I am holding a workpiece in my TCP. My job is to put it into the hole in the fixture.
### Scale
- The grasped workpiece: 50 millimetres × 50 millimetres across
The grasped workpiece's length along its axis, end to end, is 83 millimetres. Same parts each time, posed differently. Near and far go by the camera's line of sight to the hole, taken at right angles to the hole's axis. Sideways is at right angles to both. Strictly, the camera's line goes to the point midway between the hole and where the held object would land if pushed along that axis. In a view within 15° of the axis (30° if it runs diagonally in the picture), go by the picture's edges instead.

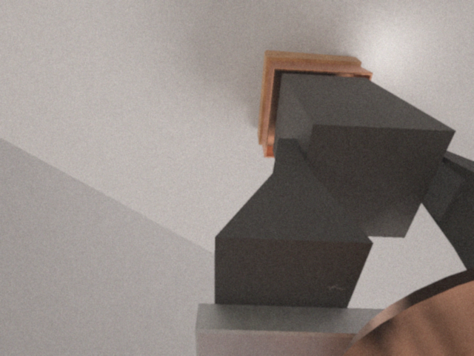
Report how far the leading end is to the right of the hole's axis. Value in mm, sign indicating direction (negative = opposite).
0
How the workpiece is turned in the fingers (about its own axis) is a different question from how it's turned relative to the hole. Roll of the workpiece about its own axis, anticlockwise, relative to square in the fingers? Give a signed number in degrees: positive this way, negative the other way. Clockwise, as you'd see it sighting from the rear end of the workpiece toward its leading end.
0.0
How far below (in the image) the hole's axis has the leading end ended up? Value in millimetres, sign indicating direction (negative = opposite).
-3
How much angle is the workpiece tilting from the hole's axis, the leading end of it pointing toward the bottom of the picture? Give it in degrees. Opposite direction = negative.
-0.1
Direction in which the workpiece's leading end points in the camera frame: [0.00, -0.53, 0.85]

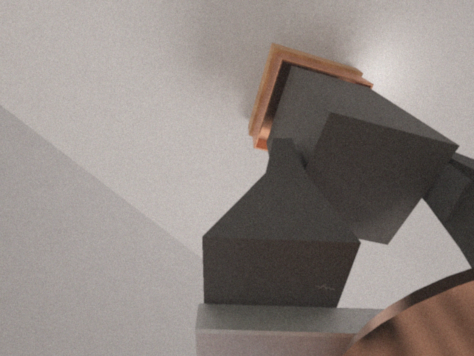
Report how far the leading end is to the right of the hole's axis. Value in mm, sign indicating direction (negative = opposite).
2
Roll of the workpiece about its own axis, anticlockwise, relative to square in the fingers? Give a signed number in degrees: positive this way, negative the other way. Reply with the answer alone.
-11.6
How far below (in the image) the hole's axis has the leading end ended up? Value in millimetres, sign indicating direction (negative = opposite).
-2
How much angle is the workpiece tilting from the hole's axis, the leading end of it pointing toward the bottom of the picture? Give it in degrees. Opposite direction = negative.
0.0
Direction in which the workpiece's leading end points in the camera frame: [0.00, -0.53, 0.85]

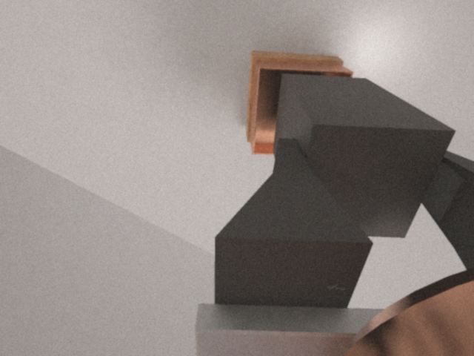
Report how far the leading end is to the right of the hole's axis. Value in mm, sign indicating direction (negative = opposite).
8
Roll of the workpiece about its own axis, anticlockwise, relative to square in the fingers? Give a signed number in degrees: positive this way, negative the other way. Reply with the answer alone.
0.0
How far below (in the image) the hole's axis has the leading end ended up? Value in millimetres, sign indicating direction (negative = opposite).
-4
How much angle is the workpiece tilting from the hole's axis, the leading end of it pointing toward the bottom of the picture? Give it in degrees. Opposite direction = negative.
0.1
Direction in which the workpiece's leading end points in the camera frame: [0.00, -0.53, 0.85]

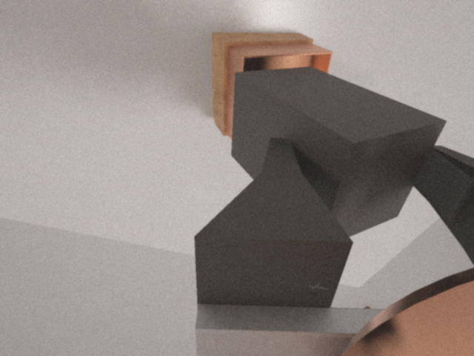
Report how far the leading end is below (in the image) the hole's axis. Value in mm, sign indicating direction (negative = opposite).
10
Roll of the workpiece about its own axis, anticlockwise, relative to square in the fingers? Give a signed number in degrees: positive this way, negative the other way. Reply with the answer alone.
-0.7
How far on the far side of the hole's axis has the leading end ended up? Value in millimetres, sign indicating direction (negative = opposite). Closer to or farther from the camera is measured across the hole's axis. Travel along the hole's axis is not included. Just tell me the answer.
-11
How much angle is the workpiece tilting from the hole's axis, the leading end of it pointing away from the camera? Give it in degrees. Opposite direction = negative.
-5.0
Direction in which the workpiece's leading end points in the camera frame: [-0.46, -0.54, 0.71]
